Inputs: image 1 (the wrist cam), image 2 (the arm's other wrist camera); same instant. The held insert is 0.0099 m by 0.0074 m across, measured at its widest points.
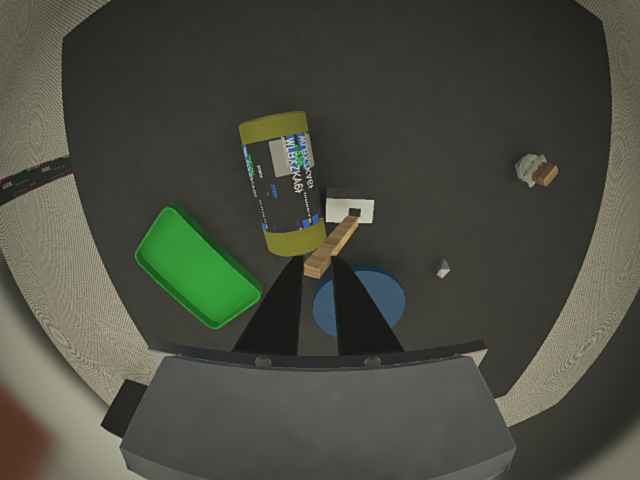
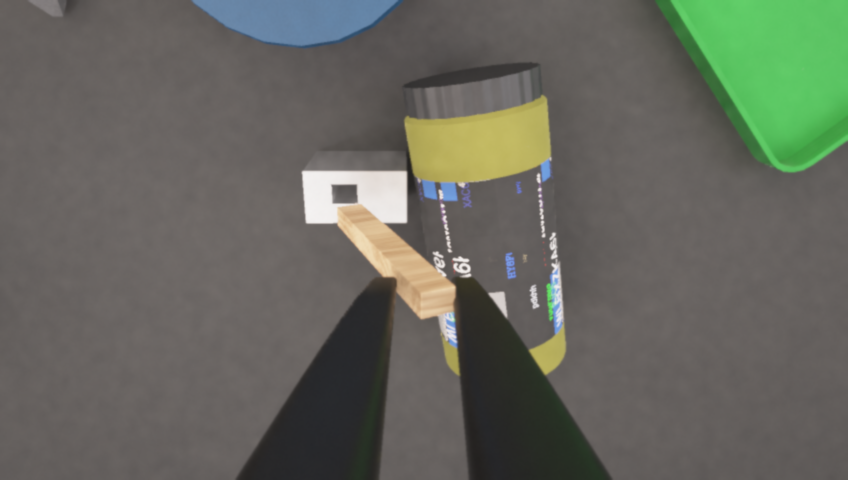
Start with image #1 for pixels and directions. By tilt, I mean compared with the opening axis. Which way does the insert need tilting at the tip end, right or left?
Left
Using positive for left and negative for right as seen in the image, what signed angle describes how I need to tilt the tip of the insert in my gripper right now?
21.0°
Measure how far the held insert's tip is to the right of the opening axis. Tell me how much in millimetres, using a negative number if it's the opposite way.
-3.5
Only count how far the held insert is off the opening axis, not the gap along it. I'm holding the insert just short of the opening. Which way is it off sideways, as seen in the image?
Left.
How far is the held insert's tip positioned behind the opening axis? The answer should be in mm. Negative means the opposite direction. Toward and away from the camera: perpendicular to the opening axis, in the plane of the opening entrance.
-2.6
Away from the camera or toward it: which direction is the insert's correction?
Away from the camera.
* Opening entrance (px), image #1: (354, 212)
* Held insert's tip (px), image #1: (352, 220)
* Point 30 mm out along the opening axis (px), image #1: (358, 225)
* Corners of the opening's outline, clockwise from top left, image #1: (349, 208), (361, 208), (360, 217), (348, 216)
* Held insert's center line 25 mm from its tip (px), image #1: (343, 232)
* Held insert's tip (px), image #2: (349, 214)
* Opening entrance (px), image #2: (344, 194)
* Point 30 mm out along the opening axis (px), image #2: (336, 217)
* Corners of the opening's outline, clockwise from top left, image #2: (331, 184), (357, 184), (358, 203), (332, 203)
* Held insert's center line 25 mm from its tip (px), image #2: (369, 234)
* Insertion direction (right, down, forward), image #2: [-0.03, -0.37, 0.93]
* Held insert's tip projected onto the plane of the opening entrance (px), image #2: (354, 197)
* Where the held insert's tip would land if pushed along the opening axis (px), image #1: (350, 211)
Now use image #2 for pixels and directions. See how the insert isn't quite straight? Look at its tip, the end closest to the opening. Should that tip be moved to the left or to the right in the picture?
Right
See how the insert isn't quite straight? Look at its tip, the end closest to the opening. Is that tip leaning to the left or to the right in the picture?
Left
